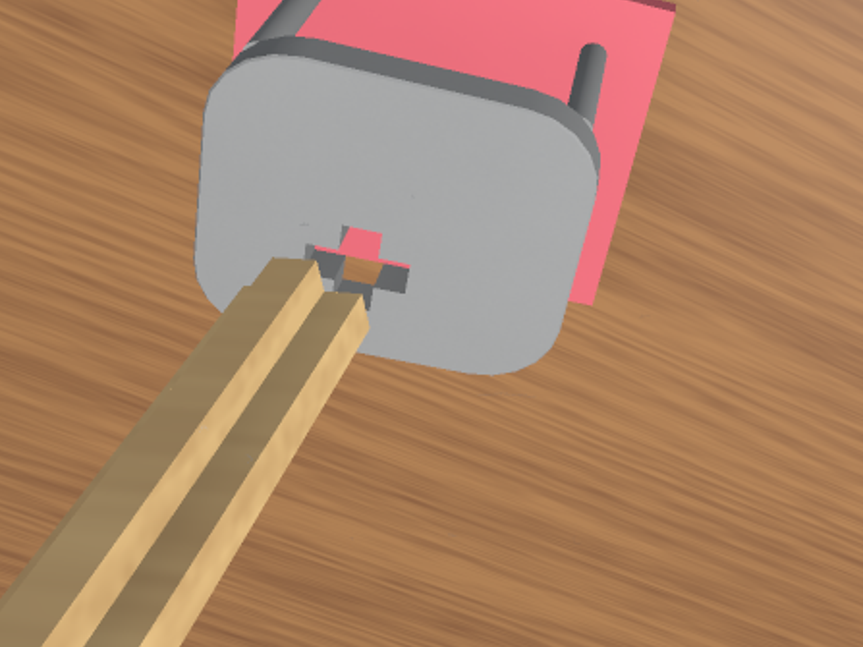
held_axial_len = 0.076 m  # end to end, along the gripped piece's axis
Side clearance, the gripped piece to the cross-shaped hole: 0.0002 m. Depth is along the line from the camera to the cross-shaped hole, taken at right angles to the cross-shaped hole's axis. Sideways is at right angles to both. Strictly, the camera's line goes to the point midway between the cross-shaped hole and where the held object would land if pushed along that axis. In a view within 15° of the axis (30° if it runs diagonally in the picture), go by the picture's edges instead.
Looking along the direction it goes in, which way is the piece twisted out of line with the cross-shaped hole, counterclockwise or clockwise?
It's twisted 17° counterclockwise out of line.

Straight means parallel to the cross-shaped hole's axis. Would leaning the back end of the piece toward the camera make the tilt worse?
No

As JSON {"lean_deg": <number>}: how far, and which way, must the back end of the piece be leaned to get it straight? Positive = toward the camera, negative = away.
{"lean_deg": 5}

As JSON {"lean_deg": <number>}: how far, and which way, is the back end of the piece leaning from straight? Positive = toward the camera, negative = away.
{"lean_deg": -5}

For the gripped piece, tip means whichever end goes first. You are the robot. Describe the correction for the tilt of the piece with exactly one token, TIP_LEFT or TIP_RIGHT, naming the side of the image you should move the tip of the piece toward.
TIP_LEFT

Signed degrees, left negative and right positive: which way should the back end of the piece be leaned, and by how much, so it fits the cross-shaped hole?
+6°

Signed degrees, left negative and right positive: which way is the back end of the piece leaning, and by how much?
-6°

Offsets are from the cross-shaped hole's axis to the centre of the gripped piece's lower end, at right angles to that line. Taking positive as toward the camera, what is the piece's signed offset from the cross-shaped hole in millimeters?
+18 mm

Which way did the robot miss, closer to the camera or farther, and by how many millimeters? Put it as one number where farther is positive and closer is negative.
-18 mm

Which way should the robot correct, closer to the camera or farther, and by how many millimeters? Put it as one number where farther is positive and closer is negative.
+18 mm
